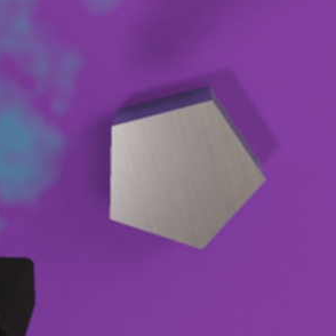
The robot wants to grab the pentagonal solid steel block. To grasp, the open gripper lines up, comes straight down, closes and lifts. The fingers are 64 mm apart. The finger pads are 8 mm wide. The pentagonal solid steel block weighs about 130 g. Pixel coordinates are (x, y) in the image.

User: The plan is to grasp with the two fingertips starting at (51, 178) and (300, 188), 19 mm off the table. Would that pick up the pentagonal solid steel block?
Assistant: No.
